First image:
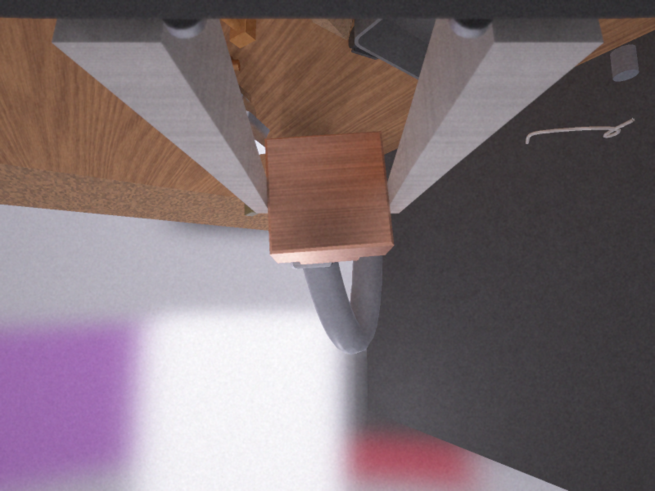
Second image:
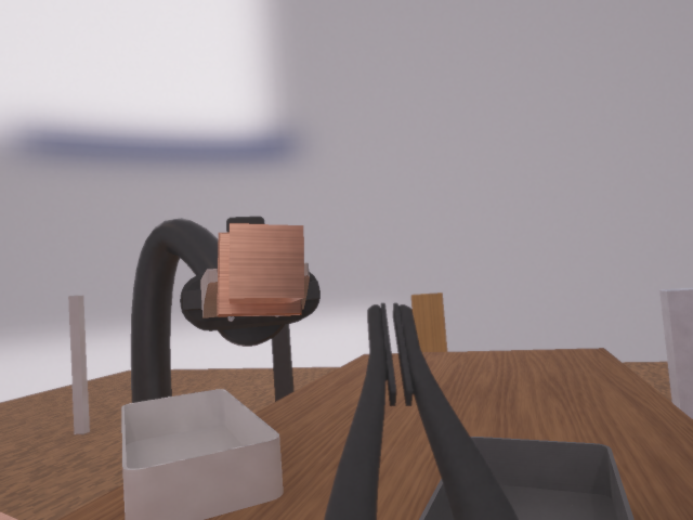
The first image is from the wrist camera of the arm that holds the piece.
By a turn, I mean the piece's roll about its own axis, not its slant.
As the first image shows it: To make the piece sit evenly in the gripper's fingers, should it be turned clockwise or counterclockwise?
clockwise
